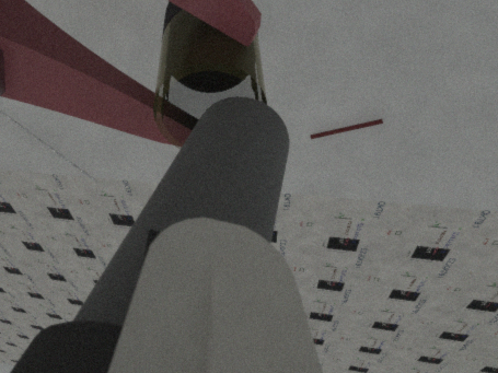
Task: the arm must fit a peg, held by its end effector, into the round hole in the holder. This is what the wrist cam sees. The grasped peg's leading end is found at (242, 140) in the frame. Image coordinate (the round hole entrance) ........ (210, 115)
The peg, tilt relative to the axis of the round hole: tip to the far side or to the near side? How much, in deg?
Far side, 16°
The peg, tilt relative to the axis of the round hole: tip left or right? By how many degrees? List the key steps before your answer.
Tip at (242, 140)
30 mm back along its center line: (218, 199)
If it were straight, that would be at (248, 223)
The difference has a component of 28.7 px left
At about 4.08 px/mm, that's 28.7 / 4.08 = 7.0 mm
Its rear end leans asin(7.0 / 30) = 13° that way, so its tip points right
Final answer: Right, 13°
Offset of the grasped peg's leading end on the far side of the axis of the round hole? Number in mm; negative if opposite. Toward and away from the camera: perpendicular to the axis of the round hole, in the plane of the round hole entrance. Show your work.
Tip at (242, 140), round hole at (210, 115)
Gap along the axis ≈ 6.1 mm
Pushed straight in, it lands at (241, 126)
Its miss has a component of 12.6 px to the far side
Scale that way ≈ 2.64 px/mm
Offset = 12.6 / 2.64 = 4.8 mm
Final answer: 4.8
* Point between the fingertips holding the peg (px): (185, 308)
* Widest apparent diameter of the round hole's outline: 99 px
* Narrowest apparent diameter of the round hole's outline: 80 px
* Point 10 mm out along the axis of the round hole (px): (210, 139)
